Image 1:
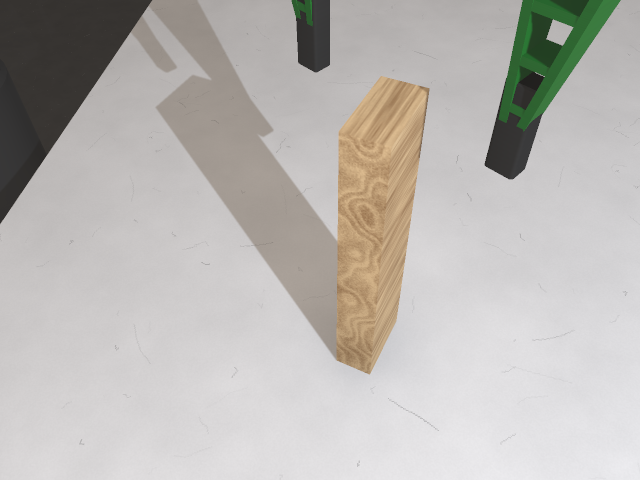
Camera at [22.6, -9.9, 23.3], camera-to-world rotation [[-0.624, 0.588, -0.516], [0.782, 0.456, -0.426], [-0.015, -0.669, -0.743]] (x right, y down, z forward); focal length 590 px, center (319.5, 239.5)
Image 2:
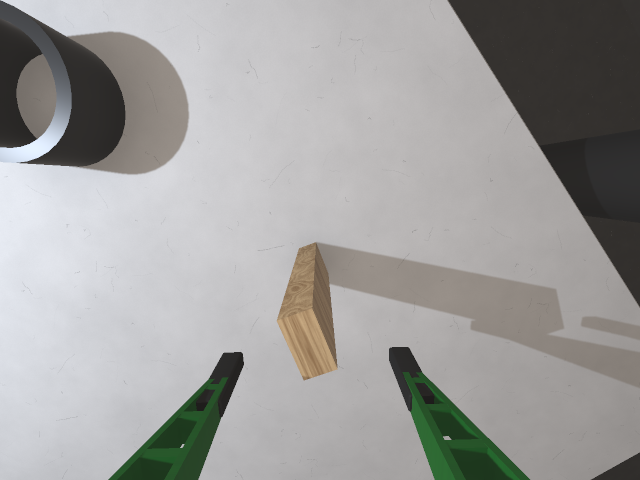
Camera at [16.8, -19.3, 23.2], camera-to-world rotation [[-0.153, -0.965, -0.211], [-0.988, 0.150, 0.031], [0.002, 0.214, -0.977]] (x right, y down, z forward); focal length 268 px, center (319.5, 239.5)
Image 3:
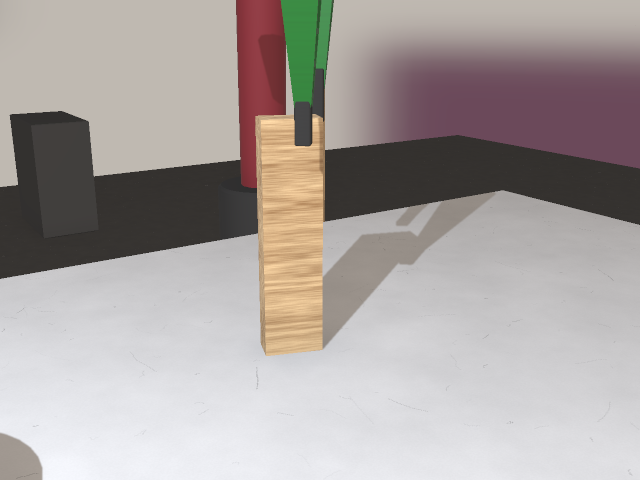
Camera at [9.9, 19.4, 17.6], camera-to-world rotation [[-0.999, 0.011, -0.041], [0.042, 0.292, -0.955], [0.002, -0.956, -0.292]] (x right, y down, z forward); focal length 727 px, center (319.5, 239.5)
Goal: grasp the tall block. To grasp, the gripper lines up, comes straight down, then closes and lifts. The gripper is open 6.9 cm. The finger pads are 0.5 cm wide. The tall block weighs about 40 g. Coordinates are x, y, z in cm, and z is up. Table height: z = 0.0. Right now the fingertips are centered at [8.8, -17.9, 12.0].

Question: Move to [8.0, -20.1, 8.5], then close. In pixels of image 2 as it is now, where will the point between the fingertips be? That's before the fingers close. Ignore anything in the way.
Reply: [354, 325]

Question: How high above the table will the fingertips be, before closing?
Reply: 8.5 cm

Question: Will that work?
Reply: No

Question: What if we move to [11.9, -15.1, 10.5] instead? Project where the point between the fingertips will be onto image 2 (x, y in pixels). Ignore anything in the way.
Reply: [253, 291]

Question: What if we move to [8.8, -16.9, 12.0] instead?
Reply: [295, 359]

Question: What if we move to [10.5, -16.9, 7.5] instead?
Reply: [297, 288]

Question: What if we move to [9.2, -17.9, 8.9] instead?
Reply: [315, 316]
